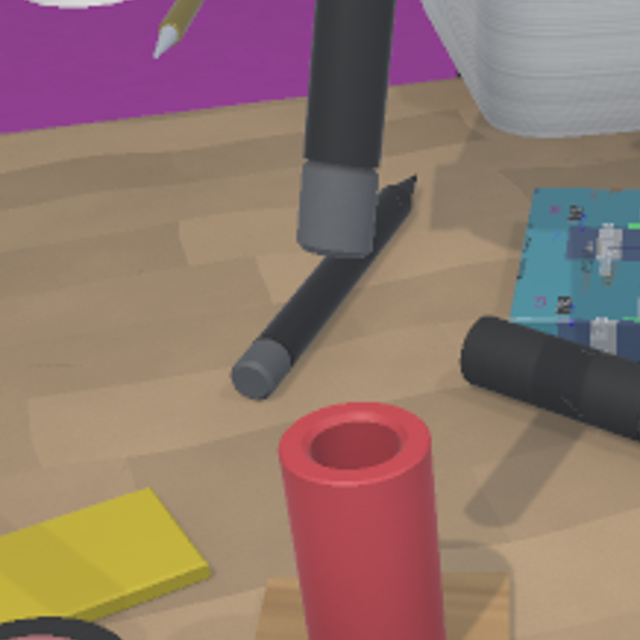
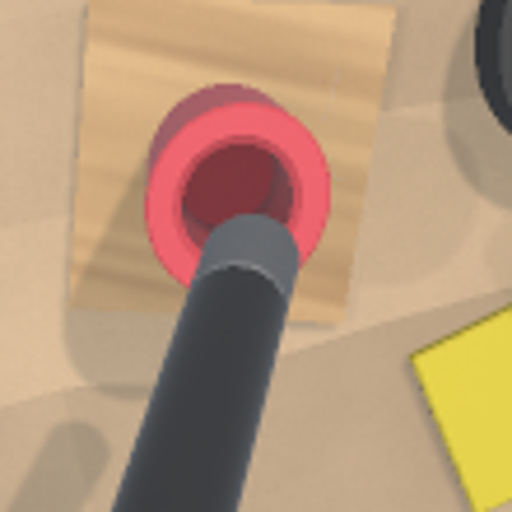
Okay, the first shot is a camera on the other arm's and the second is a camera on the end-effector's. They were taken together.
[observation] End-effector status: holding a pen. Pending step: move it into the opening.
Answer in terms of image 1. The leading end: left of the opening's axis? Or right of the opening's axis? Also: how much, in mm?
0.2 mm right
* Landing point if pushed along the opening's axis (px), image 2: (236, 218)
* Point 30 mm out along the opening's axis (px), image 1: (332, 248)
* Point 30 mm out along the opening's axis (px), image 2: (253, 244)
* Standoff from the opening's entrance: 28.6 mm
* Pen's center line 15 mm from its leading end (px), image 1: (344, 136)
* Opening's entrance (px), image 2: (237, 205)
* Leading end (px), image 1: (333, 253)
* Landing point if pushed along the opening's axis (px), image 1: (355, 434)
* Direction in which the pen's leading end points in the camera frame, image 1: [-0.15, 0.94, 0.32]
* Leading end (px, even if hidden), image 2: (251, 257)
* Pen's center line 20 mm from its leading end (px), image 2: (220, 360)
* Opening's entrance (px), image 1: (354, 440)

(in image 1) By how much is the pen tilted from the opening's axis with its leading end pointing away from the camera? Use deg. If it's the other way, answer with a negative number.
-17

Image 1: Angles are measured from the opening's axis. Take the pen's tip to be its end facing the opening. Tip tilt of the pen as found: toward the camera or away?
As found, the tip is tilted 17° toward the camera.

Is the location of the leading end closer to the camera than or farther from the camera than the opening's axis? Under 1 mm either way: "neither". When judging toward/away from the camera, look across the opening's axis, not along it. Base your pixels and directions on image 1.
Farther

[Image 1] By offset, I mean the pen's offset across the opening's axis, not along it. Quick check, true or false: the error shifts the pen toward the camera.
False
